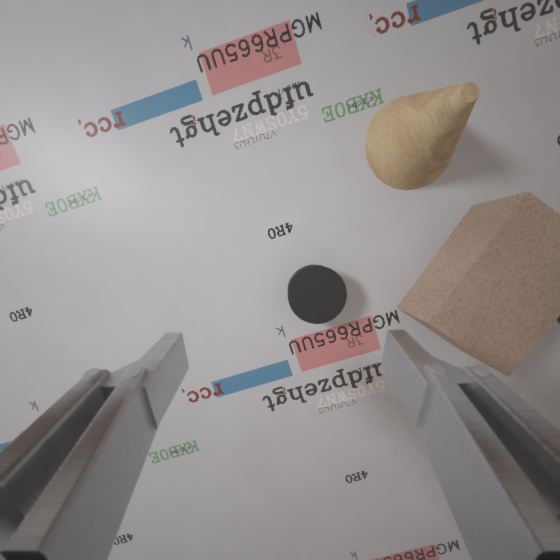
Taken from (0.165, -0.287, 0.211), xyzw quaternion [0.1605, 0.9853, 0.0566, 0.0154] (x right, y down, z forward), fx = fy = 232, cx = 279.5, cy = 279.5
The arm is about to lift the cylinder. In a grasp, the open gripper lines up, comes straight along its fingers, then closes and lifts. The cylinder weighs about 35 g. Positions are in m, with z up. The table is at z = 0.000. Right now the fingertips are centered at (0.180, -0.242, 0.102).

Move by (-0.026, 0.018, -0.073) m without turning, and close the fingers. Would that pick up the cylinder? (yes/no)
no
